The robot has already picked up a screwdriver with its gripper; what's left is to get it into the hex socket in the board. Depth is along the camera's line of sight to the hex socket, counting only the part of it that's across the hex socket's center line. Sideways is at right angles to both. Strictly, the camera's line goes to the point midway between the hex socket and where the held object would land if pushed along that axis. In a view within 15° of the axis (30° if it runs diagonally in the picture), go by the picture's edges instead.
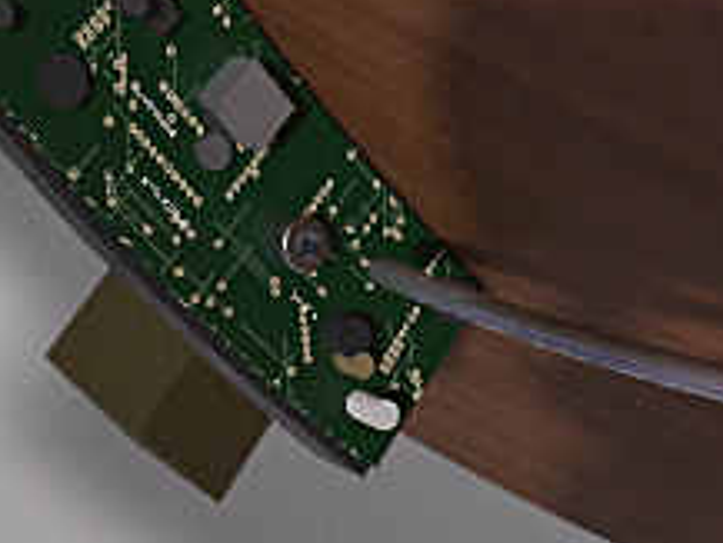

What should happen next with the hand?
Swing the screwdriver's back end 3° toward the top of the picture, pivoting on its tip. Shift the screwdriver 1.8 mm nearer to the camera. Then push it straight in.
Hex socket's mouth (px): [307, 246]
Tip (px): [377, 270]
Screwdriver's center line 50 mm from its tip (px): [661, 366]
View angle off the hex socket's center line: 33°
